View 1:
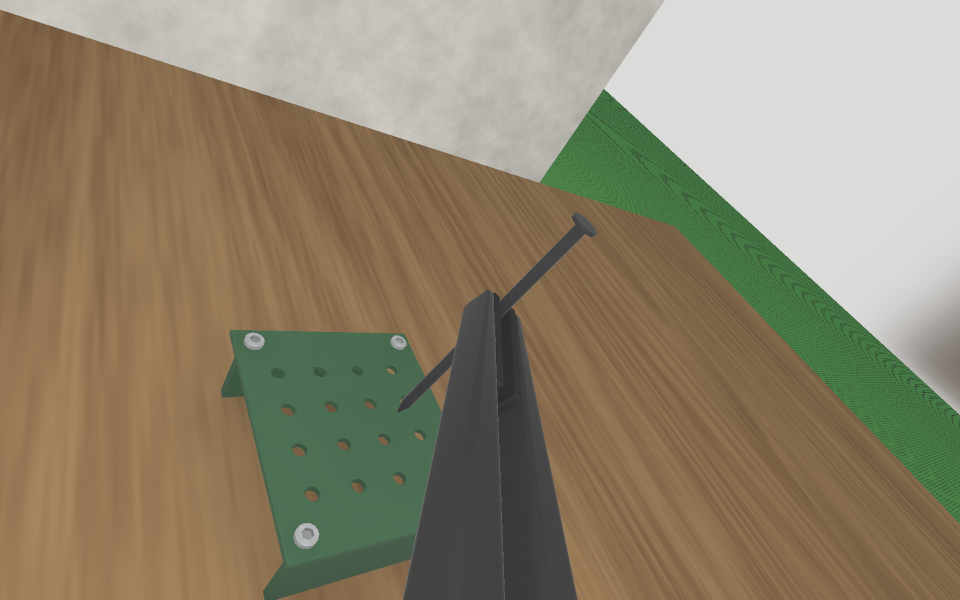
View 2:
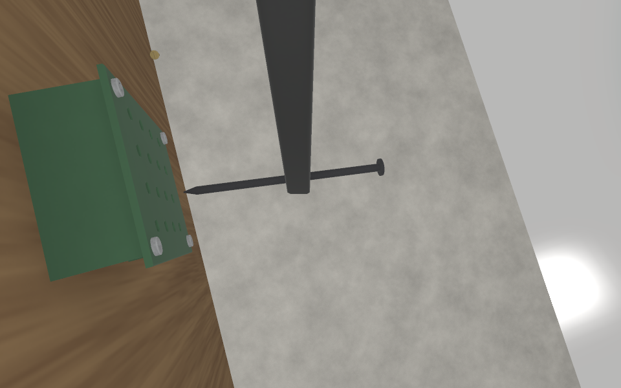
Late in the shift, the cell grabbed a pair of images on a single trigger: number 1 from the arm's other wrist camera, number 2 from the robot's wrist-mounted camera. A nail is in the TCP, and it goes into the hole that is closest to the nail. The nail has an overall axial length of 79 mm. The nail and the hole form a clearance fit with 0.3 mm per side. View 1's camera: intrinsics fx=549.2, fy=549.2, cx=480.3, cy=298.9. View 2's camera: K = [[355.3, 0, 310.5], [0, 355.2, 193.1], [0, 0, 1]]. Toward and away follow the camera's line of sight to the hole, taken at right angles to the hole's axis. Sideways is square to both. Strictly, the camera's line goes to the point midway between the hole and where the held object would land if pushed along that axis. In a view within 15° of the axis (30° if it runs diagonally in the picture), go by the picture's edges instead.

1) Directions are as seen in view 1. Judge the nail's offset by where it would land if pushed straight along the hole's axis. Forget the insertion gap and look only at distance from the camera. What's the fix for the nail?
Move it toward the camera.
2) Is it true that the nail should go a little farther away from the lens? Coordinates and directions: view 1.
No
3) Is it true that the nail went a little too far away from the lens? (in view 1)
Yes
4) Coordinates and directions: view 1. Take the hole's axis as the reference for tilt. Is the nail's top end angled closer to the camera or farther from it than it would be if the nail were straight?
It's angled farther from the camera.
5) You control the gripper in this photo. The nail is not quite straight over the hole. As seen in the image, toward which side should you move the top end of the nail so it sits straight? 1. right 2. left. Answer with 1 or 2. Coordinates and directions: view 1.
2
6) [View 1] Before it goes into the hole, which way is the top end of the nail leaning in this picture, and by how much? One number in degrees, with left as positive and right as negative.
-7°
